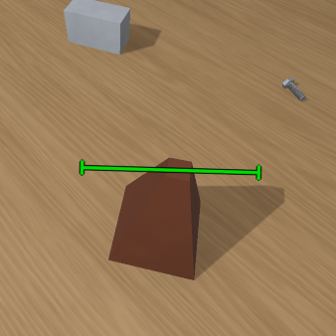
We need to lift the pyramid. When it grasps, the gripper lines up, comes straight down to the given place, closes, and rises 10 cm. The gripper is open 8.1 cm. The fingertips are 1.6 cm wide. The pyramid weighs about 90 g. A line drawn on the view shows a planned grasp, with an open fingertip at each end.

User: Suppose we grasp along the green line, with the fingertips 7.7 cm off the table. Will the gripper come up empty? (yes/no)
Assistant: no
